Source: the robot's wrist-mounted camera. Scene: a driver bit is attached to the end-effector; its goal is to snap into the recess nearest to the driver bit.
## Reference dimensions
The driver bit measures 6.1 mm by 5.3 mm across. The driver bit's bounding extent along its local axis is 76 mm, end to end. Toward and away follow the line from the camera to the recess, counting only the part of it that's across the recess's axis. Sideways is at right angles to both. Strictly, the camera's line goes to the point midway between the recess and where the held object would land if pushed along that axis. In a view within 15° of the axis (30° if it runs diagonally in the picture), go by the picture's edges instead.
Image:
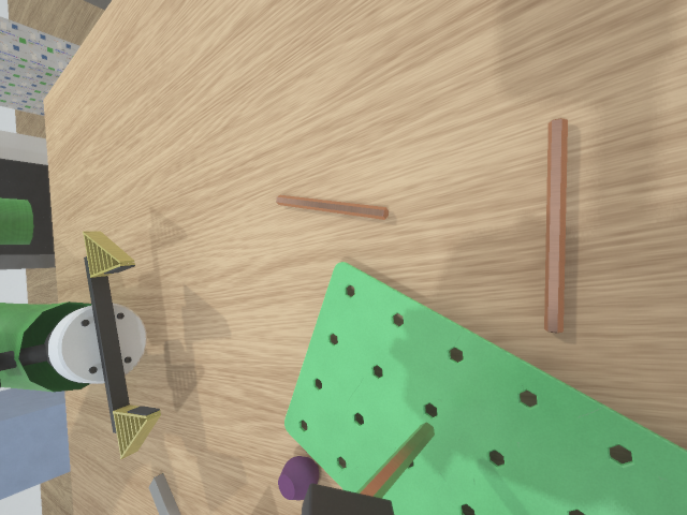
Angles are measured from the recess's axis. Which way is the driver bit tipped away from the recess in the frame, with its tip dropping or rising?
rising
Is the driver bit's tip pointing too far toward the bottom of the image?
No
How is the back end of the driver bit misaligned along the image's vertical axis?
Tilted down
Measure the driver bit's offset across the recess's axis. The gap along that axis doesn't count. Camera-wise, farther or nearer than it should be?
Nearer
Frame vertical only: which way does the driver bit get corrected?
Toward the top
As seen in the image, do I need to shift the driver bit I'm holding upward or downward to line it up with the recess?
upward
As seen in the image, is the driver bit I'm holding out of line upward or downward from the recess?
downward
